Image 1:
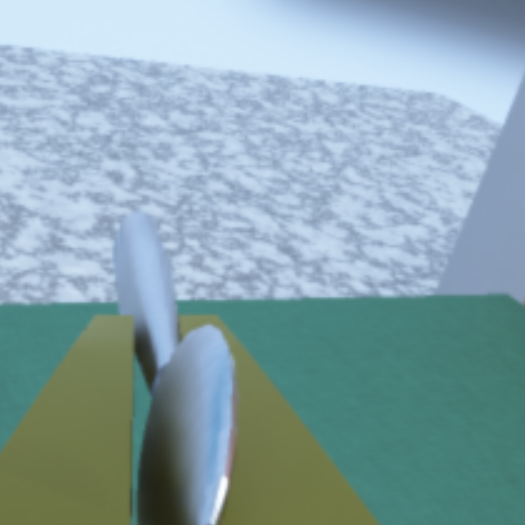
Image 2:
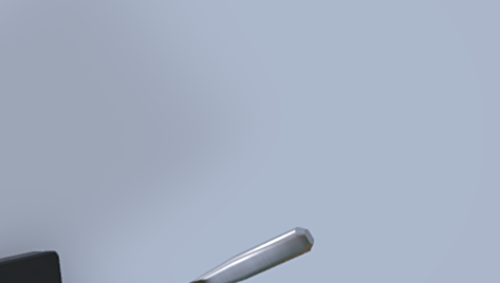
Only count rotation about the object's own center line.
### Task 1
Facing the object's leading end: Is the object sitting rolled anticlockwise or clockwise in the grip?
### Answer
anticlockwise

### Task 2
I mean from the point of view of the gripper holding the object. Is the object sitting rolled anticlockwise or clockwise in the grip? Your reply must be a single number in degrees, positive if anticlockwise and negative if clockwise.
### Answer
-19
